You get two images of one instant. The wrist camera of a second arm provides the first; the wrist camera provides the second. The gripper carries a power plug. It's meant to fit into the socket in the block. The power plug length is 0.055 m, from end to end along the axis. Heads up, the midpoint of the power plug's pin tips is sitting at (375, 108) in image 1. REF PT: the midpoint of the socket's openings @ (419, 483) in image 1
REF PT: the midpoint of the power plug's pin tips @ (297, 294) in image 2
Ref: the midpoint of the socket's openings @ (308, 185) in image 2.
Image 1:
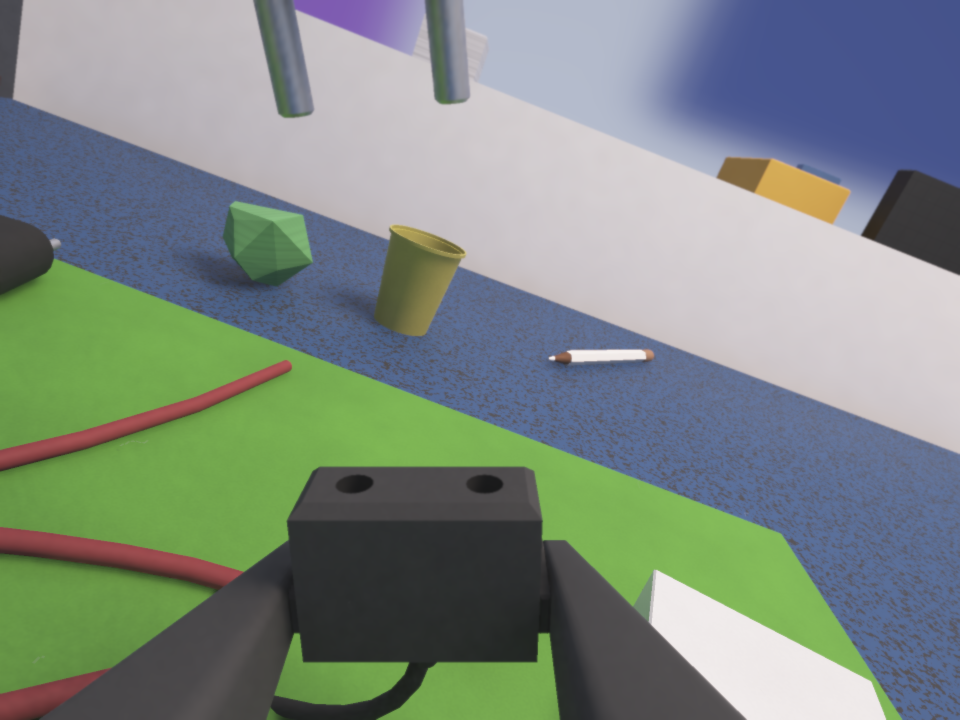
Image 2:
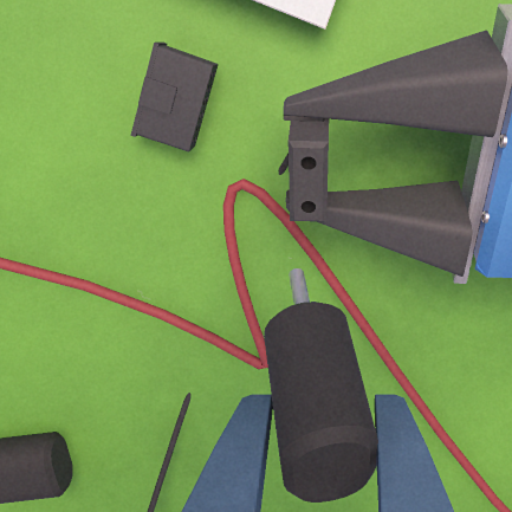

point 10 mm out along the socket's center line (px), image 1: (417, 421)
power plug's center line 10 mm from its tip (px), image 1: (361, 15)
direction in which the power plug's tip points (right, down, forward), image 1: [0.07, 0.87, 0.49]
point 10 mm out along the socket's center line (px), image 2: (307, 202)
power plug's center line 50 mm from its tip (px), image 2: (328, 454)
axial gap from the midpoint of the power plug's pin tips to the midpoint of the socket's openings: 0.0509 m
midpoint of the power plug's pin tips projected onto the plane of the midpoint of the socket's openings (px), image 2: (304, 194)
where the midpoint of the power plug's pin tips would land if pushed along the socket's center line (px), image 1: (393, 479)
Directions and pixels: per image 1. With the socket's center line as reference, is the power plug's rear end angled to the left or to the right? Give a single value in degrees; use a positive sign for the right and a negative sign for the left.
-6
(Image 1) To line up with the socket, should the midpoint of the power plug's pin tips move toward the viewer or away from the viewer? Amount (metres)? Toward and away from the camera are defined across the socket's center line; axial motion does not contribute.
toward, 0.0018 m
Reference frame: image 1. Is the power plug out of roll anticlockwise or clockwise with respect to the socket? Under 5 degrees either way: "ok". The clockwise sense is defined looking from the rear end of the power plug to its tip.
ok
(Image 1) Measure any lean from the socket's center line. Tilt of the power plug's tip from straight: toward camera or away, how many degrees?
Away, 10°
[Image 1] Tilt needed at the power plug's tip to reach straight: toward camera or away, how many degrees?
Toward, 10°
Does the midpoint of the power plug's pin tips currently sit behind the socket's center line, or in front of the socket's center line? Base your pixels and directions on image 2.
behind
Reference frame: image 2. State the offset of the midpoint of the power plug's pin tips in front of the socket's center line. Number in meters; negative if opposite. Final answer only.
-0.0040
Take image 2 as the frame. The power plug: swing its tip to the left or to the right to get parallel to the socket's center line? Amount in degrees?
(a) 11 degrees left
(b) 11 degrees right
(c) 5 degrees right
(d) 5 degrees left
b
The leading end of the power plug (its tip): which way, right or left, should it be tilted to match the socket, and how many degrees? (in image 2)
Right, 11°
